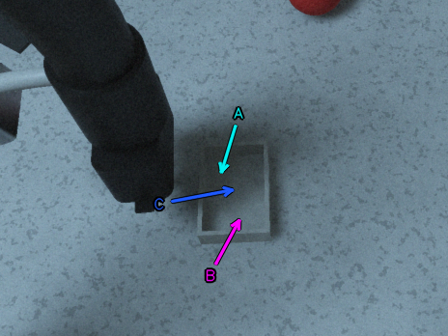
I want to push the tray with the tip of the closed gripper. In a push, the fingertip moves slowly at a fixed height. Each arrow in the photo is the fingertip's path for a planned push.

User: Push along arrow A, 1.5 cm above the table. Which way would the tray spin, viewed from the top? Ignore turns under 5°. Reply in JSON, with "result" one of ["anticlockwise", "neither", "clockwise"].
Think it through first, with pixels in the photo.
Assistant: The push goes from (235, 126) to (221, 171).
In the photo, it goes mostly down.
The center of mass is at (235, 192).
The push's line passes left of the center of mass.
Pushing down, left of the center of mass, turns it counterclockwise.
Answer: {"result": "anticlockwise"}
